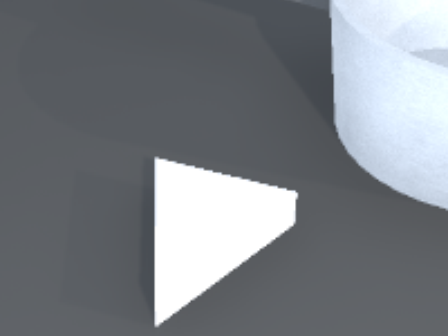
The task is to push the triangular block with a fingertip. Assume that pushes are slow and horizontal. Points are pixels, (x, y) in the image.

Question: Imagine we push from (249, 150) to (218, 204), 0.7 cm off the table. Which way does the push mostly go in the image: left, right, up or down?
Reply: down

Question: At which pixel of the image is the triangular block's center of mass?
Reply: (203, 227)

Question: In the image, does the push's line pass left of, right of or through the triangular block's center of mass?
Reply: Through it

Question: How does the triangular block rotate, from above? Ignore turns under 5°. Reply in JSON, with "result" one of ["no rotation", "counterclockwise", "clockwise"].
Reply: {"result": "no rotation"}
